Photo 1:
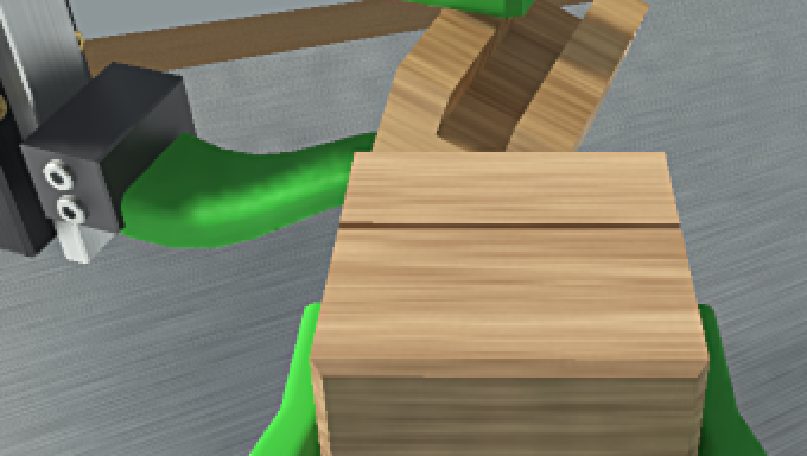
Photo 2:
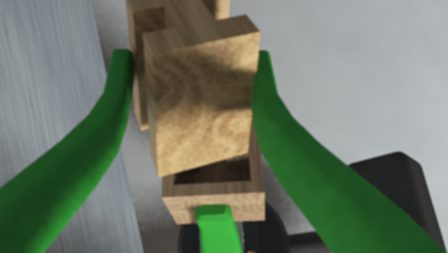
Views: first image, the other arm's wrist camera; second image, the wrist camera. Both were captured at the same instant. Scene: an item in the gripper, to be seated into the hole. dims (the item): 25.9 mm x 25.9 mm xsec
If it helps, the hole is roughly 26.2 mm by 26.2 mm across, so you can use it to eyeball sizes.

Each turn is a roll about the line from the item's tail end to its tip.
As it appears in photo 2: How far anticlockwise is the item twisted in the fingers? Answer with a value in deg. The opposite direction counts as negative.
+20
